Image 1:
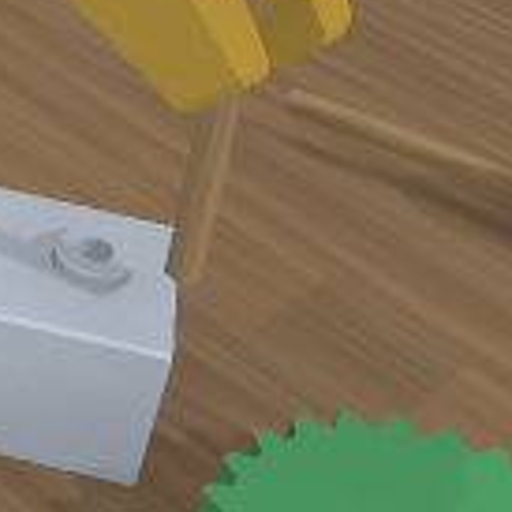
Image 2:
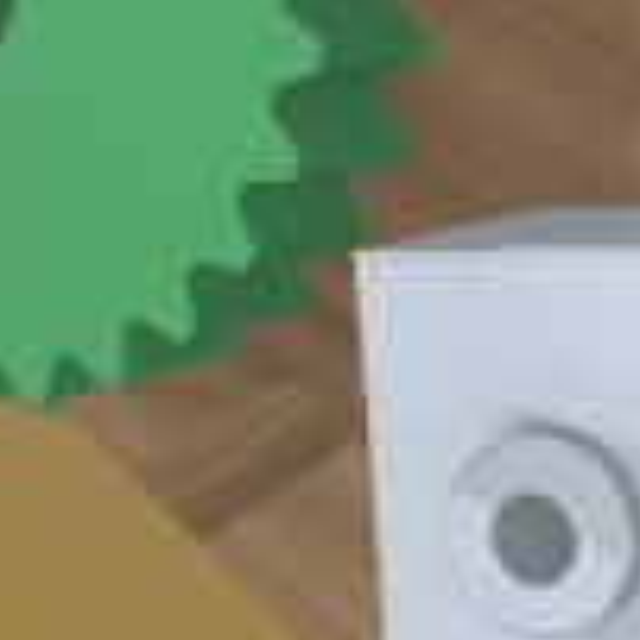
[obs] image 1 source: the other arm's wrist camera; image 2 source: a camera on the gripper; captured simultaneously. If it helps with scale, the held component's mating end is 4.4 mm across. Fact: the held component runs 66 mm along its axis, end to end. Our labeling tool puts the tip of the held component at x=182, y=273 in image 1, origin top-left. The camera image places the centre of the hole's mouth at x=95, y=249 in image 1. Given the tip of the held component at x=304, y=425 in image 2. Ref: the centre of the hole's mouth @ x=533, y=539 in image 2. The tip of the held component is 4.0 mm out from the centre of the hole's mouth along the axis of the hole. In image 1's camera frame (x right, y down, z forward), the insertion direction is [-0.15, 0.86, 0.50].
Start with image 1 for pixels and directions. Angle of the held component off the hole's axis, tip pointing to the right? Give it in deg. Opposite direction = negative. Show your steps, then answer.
Tip at x=182, y=273
20 mm back along its center line: x=215, y=128
If it were straight, that would be at x=222, y=139
The difference has a component of 9.0 px to the left
At about 8.81 px/mm, that's 9.0 / 8.81 = 1.0 mm
Its back end leans asin(1.0 / 20) = 3° that way, so its tip points to the right
Final answer: 3
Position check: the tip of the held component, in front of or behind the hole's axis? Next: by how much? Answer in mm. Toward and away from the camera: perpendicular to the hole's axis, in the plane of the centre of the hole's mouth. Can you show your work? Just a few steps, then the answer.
Image 1: tip at x=182, y=273, hole at x=95, y=249
Image 2: tip at x=304, y=425, hole at x=533, y=539
Let g be the gap along the axis, d the offset away from image 1's camera, and s the offset to the right in image 1
s ≈ 11.0 mm
In image 1 it looks 0.0 mm out along the axis: 0.8 g + 0.6 d - 0.02 s = 0.0
In image 2 it looks -10.1 mm across the axis (down is positive): 0.84 d - 0.54 s = -10.1
Solving: g = 4.0 mm, d = -5.0 mm
Final answer: In front, 5.0 mm
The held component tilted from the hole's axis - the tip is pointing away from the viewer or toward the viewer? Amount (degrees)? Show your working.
Tip at x=182, y=273
20 mm back along its center line: x=215, y=128
If it were straight, that would be at x=222, y=139
The difference has a component of 9.5 px away from the viewer
At about 4.56 px/mm, that's 9.5 / 4.56 = 2.1 mm
Its back end leans asin(2.1 / 20) = 6° that way, so its tip points toward the viewer
Final answer: Toward, 6°
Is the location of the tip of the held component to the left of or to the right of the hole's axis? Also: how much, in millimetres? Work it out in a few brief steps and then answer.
Tip at x=182, y=273, hole at x=95, y=249
Gap along the axis ≈ 4.0 mm
Pushed straight in, it lands at x=175, y=298
Its miss has a component of 89.6 px to the right
Scale that way ≈ 8.15 px/mm
Offset = 89.6 / 8.15 = 11.0 mm
Final answer: Right, 11.0 mm
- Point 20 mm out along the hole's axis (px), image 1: x=129, y=119
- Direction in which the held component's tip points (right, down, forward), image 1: [-0.13, 0.91, 0.40]
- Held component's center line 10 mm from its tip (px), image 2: x=198, y=488
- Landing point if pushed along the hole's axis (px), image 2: x=346, y=411
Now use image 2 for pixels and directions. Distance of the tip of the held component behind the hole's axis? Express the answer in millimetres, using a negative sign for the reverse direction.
7.4
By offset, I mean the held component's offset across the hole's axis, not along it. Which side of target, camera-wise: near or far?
Far.
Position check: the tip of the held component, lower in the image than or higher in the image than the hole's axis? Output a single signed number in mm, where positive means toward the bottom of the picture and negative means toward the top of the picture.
-9.5
